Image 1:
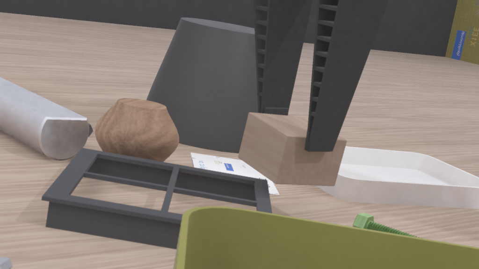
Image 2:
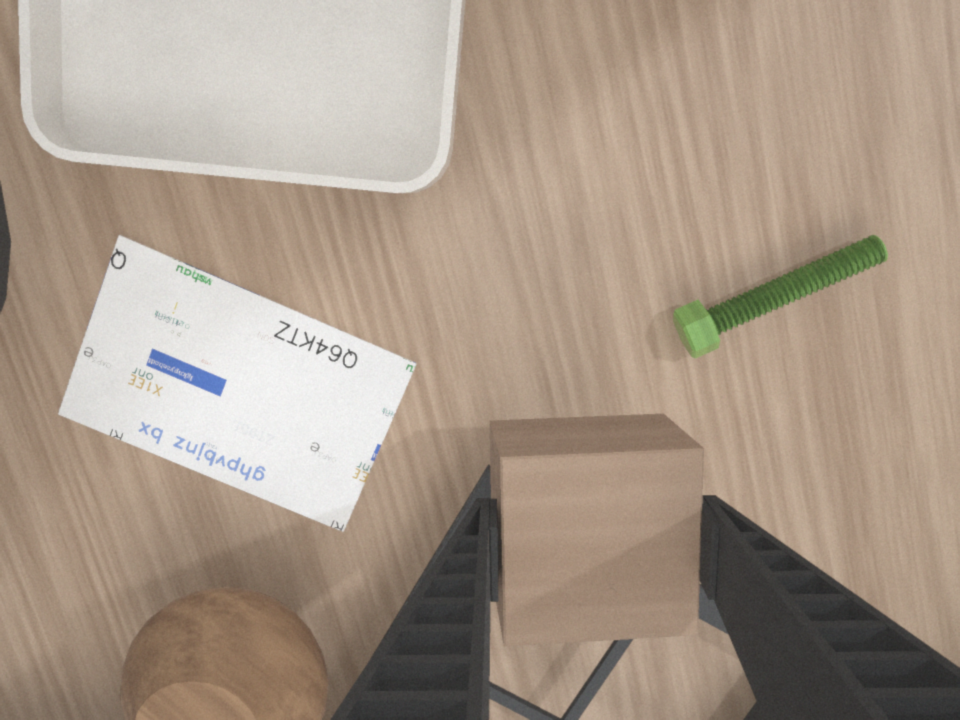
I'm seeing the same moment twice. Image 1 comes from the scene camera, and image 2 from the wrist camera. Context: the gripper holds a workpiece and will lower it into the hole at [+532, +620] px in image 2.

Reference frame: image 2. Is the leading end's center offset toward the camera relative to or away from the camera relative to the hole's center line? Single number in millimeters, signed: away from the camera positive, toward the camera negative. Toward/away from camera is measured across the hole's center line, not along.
-37
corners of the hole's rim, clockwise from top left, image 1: (179, 167), (254, 181), (256, 201), (174, 186)
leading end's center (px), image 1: (285, 171)
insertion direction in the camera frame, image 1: [-0.18, 0.97, 0.18]
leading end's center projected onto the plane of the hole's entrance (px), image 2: (571, 482)
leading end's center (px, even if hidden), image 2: (576, 499)
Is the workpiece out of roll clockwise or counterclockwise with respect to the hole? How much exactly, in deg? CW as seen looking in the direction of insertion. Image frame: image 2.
31.2° counterclockwise
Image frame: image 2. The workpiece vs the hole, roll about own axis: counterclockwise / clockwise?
counterclockwise
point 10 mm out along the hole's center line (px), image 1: (219, 167)
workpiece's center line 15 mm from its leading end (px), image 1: (291, 148)
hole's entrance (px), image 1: (216, 183)
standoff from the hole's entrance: 11 mm
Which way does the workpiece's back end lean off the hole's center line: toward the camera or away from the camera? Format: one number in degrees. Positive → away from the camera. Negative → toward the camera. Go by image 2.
0.0
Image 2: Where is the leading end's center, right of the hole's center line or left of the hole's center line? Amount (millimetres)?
17 mm right
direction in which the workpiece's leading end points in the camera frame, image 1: [-0.23, 0.94, 0.24]
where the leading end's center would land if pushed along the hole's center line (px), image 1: (282, 190)
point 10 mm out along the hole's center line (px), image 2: (534, 641)
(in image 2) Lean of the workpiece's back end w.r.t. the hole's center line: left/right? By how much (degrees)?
4.7° right
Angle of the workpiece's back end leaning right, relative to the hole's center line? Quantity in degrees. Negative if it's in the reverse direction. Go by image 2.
+4.7
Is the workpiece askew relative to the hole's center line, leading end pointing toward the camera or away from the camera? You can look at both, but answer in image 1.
away
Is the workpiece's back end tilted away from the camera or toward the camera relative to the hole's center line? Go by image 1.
toward
